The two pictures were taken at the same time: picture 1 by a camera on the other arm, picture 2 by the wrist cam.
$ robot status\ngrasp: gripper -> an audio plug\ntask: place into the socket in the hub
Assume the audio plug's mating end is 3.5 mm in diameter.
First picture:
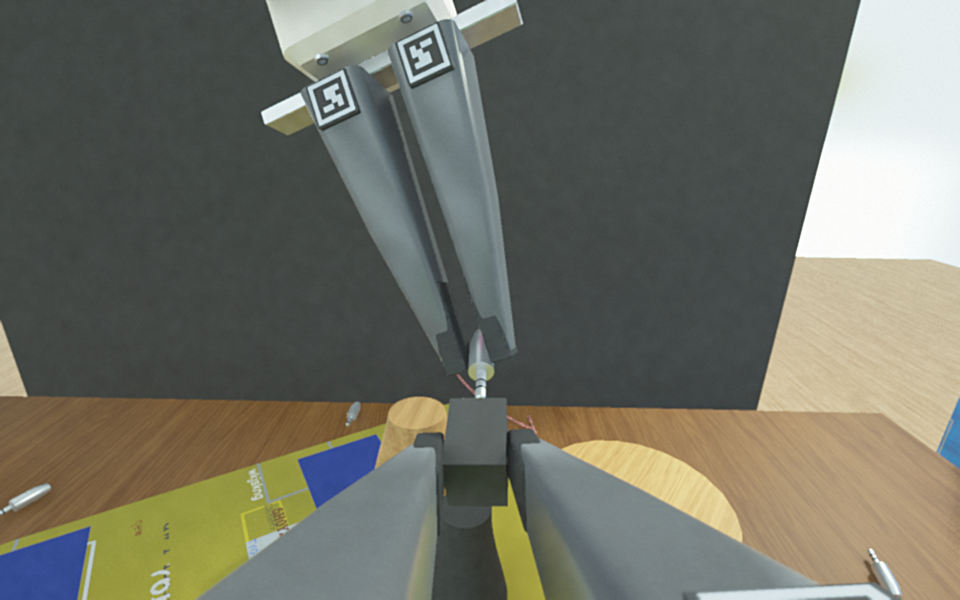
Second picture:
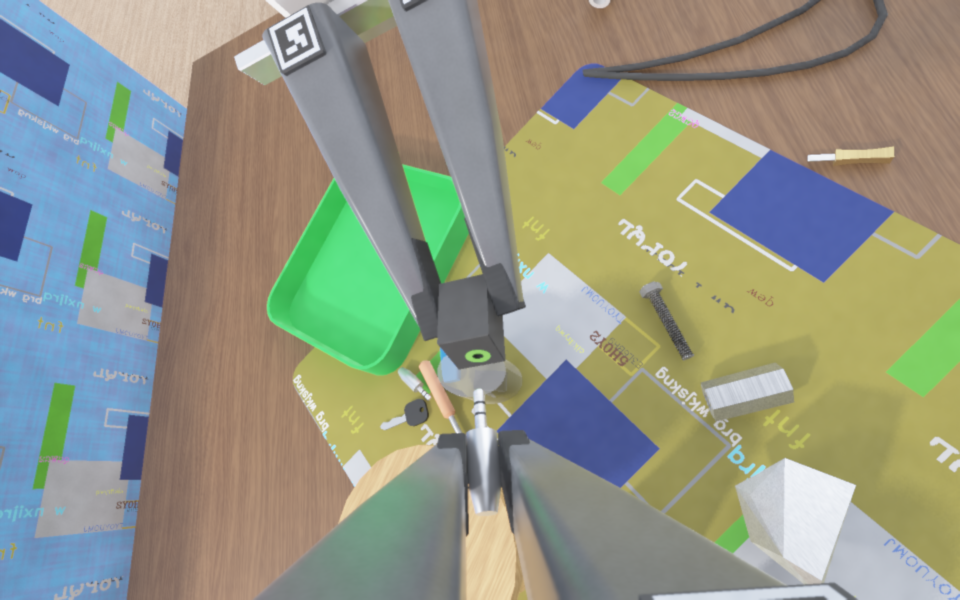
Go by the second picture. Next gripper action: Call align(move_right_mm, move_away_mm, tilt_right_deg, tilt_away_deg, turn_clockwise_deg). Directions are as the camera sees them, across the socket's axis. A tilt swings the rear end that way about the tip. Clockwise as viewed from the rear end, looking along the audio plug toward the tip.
align(0.0, -1.3, -2, 0, 0)
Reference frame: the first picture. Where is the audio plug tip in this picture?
(480, 399)
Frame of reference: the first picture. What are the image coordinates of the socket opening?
(477, 423)
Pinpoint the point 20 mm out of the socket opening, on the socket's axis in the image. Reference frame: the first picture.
(480, 379)
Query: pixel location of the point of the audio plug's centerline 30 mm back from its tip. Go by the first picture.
(481, 344)
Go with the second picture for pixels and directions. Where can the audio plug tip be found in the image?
(478, 390)
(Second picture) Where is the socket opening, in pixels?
(477, 356)
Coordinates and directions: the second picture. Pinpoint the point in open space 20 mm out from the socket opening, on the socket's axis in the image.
(479, 414)
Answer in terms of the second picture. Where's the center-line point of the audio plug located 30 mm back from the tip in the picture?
(485, 489)
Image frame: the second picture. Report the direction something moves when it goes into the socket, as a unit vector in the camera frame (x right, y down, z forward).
[-0.02, -0.81, 0.58]
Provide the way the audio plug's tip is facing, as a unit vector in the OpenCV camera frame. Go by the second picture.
[-0.06, -0.81, 0.58]
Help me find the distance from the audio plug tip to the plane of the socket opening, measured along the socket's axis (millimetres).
11.5 mm
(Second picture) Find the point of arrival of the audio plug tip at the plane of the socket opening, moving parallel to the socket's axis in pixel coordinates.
(478, 358)
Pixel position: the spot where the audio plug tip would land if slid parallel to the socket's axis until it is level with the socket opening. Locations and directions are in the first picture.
(478, 426)
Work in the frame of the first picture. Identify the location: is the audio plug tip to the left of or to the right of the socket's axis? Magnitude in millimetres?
Right, 0.5 mm
